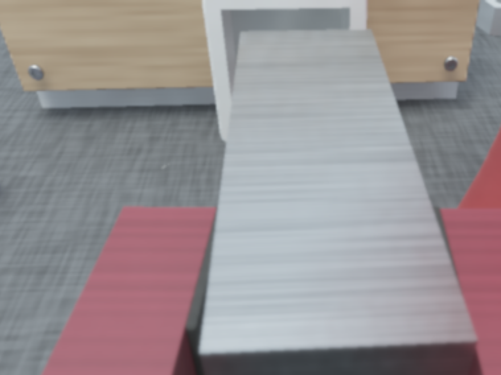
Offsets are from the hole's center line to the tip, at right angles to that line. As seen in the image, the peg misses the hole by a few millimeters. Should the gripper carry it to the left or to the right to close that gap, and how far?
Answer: To the left, 3.4 mm

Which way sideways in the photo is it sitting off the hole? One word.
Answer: right

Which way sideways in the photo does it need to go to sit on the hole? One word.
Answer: left
